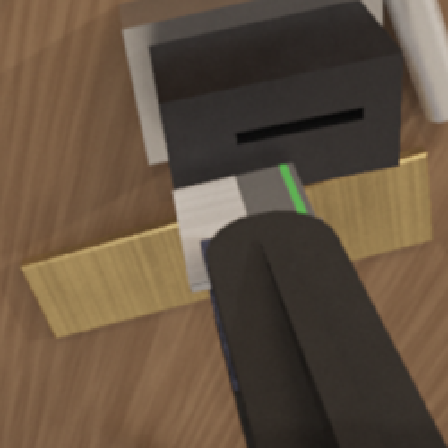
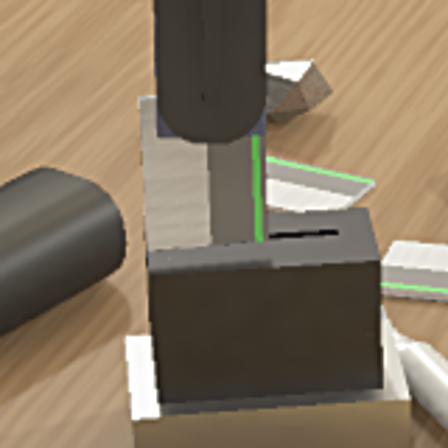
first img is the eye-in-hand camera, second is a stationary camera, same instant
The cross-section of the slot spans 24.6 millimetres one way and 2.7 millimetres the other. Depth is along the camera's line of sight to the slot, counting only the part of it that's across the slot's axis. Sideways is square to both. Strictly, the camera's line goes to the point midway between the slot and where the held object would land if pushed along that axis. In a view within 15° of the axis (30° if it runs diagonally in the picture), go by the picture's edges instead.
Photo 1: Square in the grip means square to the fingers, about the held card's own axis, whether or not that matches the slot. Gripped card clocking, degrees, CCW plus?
+4°
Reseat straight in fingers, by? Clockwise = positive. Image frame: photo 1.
+4°
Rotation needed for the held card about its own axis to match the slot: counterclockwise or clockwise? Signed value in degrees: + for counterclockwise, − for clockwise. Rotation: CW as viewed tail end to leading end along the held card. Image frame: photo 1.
-3
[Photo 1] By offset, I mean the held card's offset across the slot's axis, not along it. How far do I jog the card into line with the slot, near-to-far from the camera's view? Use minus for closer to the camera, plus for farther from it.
-4.2 mm
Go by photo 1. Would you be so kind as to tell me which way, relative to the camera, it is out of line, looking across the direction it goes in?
Away from the camera
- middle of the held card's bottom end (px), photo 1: [232, 181]
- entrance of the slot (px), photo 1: [299, 126]
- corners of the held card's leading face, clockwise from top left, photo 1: [172, 190], [292, 162], [293, 171], [174, 199]
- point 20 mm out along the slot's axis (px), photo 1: [324, 179]
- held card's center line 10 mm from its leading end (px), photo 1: [240, 206]
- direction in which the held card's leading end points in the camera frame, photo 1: [0.00, -0.61, 0.79]
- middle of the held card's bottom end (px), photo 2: [207, 244]
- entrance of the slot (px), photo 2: [277, 236]
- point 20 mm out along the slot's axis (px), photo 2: [274, 145]
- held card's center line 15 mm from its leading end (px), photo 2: [204, 174]
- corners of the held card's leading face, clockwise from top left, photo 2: [146, 247], [267, 237], [269, 241], [147, 251]
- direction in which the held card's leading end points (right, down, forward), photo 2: [0.01, 0.92, 0.39]
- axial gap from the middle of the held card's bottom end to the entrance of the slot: 2.9 mm
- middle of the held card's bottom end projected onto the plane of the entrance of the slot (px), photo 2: [208, 257]
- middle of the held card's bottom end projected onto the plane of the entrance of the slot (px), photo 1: [230, 173]
